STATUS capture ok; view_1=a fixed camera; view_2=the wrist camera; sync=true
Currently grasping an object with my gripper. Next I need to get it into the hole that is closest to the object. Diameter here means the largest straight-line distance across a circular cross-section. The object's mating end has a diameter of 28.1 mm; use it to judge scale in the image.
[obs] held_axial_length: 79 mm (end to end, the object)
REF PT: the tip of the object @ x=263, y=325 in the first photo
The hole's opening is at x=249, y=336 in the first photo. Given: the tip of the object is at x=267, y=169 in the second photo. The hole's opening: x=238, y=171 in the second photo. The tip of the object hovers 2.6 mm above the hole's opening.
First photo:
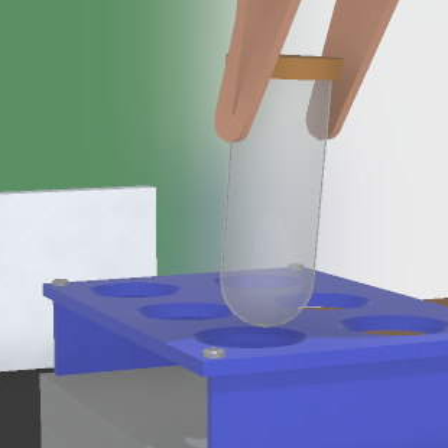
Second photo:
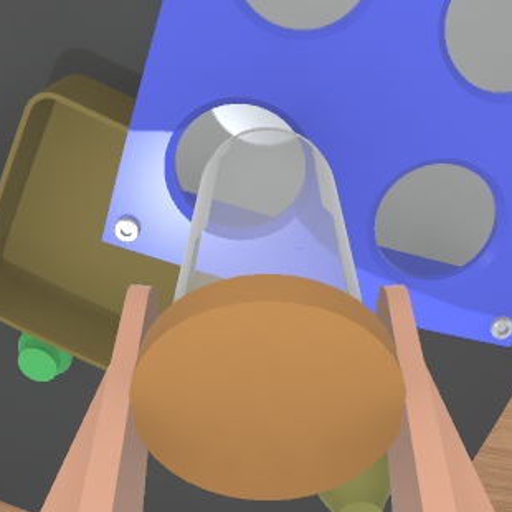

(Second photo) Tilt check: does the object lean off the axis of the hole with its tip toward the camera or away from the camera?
toward
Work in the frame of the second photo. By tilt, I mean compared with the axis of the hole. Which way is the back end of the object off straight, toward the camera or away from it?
Away from the camera, by 3°.
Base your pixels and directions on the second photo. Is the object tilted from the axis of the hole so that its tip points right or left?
left
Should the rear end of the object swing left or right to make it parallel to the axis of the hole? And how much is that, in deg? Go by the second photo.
2° left
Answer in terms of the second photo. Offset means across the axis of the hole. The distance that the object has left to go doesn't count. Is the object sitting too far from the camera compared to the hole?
No
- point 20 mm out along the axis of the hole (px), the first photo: x=250, y=270
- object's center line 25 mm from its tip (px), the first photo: x=269, y=243
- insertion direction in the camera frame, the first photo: [0.02, 0.97, 0.26]
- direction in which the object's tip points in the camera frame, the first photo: [-0.04, 0.96, 0.29]
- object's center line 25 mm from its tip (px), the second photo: x=267, y=218
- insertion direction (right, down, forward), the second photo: [0.03, -0.19, 0.98]
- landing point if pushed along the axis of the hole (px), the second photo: x=267, y=165
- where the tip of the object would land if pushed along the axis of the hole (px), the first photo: x=263, y=333
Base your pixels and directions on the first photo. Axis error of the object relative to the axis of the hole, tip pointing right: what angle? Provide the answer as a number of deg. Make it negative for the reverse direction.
-3
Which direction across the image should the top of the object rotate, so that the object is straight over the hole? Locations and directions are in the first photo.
Left
